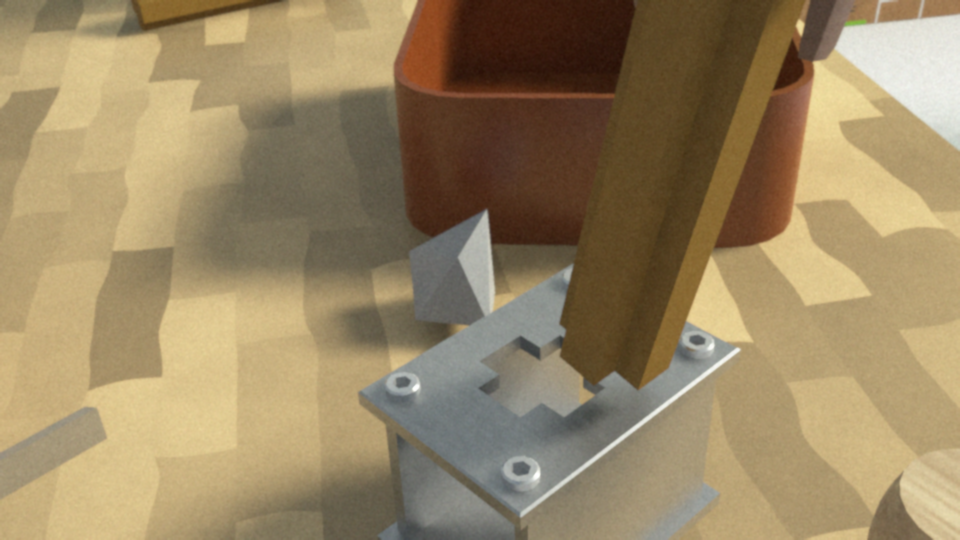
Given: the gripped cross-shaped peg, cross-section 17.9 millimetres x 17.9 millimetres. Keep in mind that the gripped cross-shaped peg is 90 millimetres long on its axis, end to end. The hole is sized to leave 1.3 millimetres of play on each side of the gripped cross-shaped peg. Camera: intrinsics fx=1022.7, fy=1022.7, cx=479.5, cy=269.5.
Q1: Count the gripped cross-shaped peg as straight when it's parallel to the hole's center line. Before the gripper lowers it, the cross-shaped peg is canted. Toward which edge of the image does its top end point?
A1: Right
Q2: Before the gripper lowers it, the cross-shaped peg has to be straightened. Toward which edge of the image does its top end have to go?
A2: Left
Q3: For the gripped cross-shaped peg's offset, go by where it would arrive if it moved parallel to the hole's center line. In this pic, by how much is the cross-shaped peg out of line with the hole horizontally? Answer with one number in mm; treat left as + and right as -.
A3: -12.0 mm
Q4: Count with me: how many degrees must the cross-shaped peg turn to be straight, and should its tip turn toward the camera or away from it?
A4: 9 degrees, toward the camera.
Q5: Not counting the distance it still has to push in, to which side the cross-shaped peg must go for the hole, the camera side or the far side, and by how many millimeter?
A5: To the far side, 1.6 mm.
